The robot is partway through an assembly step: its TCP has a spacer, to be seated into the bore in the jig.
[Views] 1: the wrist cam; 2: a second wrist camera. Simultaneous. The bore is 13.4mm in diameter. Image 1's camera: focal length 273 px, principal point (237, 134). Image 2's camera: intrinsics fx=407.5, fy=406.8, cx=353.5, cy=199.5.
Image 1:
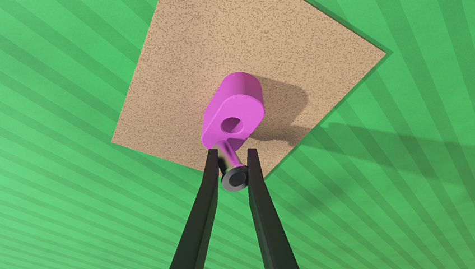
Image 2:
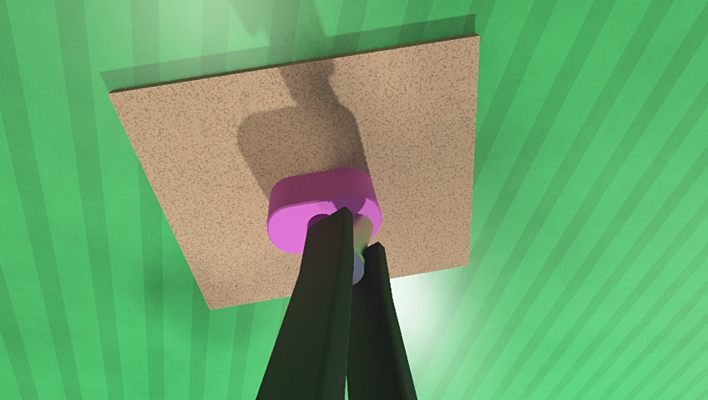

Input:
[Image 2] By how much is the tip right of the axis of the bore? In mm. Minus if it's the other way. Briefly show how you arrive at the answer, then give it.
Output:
Tip at (358, 226), bore at (322, 226)
Gap along the axis ≈ 5.4 mm
Pushed straight in, it lands at (357, 219)
Its miss has a component of 35.8 px right
Scale that way ≈ 2.24 px/mm
Offset = 35.8 / 2.24 = 16.0 mm
Final answer: 16.0

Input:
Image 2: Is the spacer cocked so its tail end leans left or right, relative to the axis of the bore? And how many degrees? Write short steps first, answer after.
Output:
Tip at (358, 226)
10 mm back along its center line: (353, 238)
If it were straight, that would be at (361, 241)
The difference has a component of 7.7 px left
At about 2.41 px/mm, that's 7.7 / 2.41 = 3.2 mm
Its tail end leans asin(3.2 / 10) = 19° that way, so its tip points right
Final answer: left, 19°

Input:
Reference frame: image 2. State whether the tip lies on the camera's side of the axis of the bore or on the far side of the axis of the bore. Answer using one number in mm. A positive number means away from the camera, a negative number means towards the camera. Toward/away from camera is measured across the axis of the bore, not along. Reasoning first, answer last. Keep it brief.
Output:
Image 2: tip at (358, 226), bore at (322, 226)
Image 1: tip at (221, 148), bore at (232, 126)
Let g be the gap along the axis, d the offset away from image 2's camera, and s the offset to the right in image 2
s ≈ 16.0 mm
In image 2 it looks 1.5 mm out along the axis: 0.6 g + 0.8 d - 0.06 s = 1.5
In image 1 it looks 14.3 mm out along the axis: 0.67 g - 0.38 d + 0.64 s = 14.3
Solving: g = 5.5 mm, d = -1.0 mm
Final answer: -1.0

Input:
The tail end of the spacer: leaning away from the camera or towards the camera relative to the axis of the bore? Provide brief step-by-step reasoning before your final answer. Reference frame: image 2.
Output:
Tip at (358, 226)
10 mm back along its center line: (353, 238)
If it were straight, that would be at (361, 241)
The difference has a component of 3.2 px towards the camera
At about 1.87 px/mm, that's 3.2 / 1.87 = 1.7 mm
Its tail end leans asin(1.7 / 10) = 10° that way, so its tip points away from the camera
Final answer: towards

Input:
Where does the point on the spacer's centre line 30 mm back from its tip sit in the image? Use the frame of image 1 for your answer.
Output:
(237, 178)

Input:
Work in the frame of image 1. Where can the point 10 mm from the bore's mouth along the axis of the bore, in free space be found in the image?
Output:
(232, 137)

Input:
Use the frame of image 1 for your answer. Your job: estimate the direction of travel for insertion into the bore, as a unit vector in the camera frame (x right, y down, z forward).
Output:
[-0.02, -0.69, 0.73]

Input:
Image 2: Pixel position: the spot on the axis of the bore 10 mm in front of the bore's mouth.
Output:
(323, 240)

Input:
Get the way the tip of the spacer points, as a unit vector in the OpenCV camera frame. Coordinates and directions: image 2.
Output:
[0.23, -0.41, 0.88]

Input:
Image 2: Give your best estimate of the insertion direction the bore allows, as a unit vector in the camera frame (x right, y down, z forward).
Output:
[-0.11, -0.54, 0.83]

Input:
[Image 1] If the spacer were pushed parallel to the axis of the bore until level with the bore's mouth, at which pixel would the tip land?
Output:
(221, 142)

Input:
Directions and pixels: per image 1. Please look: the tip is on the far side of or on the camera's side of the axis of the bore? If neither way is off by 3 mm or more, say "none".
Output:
far side
